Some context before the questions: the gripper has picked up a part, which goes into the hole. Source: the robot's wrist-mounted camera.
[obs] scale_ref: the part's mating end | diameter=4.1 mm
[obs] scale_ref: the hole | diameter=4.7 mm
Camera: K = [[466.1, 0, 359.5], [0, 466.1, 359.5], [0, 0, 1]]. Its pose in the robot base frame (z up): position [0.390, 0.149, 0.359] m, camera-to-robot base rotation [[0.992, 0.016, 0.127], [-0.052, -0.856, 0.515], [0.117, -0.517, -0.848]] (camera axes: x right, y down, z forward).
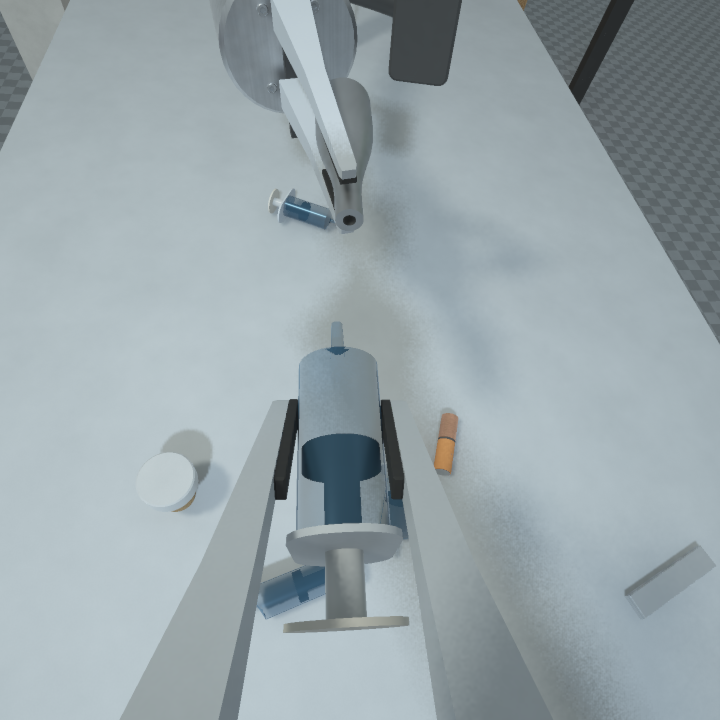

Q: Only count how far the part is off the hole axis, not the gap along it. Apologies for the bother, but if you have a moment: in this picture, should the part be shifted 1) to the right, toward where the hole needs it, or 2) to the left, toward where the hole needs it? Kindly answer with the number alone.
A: 1
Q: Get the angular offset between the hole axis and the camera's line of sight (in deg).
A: 42 degrees
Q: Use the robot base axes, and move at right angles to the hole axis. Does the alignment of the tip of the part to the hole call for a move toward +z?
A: No
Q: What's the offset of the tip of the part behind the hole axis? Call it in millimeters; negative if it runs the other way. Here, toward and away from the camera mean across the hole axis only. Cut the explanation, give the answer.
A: -2.9
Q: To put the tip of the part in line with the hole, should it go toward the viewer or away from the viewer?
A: Away
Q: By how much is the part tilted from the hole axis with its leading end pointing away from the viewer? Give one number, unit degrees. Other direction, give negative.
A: 0
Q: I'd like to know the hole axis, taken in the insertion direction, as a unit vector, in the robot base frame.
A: [0.00, 1.00, 0.00]
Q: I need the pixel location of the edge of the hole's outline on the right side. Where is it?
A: (356,220)
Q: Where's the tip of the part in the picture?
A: (336,324)
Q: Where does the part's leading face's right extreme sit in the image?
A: (342,324)
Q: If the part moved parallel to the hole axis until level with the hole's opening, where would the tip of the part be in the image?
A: (333,214)
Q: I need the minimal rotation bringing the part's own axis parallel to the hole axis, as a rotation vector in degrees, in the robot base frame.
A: [0, 0, 0]
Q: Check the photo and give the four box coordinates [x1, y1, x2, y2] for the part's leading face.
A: [331, 321, 342, 327]
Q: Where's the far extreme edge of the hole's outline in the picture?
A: (349,225)
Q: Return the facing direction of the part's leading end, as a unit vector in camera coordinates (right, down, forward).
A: [-0.05, -0.85, 0.52]
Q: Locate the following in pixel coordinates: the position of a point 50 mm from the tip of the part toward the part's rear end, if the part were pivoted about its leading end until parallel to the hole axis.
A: (342,496)
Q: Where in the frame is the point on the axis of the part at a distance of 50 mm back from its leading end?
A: (342,496)
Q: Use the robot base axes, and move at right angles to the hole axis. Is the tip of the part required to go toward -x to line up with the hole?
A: No
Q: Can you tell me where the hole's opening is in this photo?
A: (349,220)
